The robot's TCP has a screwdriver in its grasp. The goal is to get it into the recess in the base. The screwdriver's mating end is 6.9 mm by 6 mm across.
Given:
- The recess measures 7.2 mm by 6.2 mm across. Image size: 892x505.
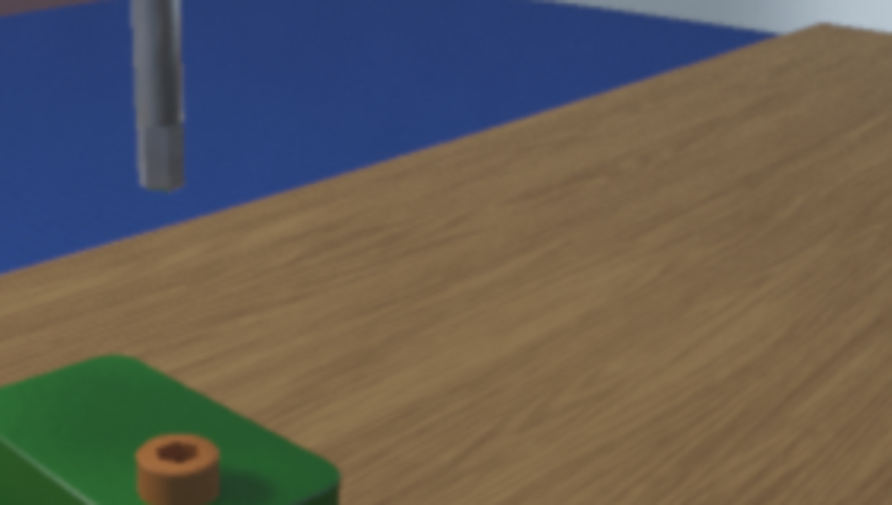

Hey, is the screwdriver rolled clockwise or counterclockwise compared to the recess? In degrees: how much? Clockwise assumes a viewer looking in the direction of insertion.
Unclear from this view: somewhere between 2 degrees clockwise and 30 degrees counterclockwise. A closer look or another angle would help.

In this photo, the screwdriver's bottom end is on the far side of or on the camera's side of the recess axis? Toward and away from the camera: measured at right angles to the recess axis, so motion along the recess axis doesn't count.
far side

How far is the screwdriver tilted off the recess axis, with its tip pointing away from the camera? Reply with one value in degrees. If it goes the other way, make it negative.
0

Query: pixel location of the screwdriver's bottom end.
(162, 186)

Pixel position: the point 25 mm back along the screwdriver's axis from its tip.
(156, 19)

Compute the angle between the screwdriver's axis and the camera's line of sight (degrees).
73 degrees

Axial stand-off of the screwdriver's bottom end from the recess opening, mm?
37.5 mm

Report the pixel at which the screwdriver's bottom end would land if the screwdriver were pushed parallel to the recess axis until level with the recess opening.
(170, 411)
